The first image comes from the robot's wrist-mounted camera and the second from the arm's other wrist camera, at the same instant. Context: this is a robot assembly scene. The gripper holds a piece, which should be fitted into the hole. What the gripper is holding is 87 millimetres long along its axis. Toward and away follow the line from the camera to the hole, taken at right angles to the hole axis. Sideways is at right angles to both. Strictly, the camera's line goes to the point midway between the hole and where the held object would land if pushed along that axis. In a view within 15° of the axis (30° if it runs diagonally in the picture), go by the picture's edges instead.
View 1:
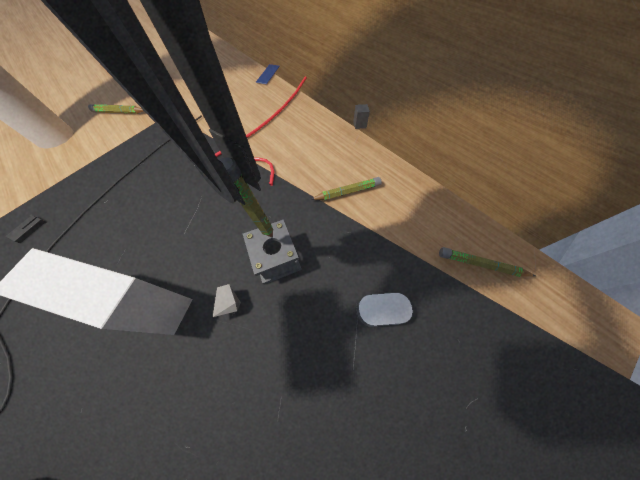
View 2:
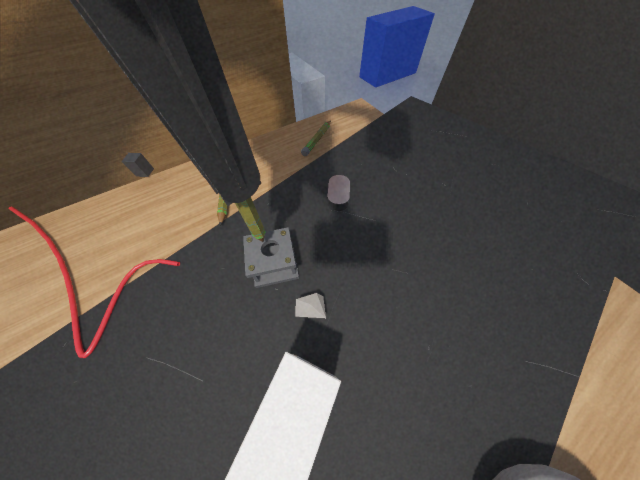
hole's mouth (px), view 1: (272, 246)
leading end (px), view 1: (272, 237)
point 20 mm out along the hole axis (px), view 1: (266, 235)
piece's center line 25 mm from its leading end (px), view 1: (263, 223)
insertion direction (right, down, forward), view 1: [0.01, 0.45, 0.89]
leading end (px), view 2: (263, 241)
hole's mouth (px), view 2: (270, 248)
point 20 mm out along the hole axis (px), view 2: (264, 236)
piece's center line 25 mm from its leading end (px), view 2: (255, 227)
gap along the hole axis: 7.6 mm
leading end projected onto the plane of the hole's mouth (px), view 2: (265, 246)
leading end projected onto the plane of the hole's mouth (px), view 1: (273, 241)

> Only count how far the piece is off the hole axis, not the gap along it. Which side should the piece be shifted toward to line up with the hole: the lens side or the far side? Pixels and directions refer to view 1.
the lens side

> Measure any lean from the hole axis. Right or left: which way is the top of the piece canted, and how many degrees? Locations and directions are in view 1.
Left, 4 degrees
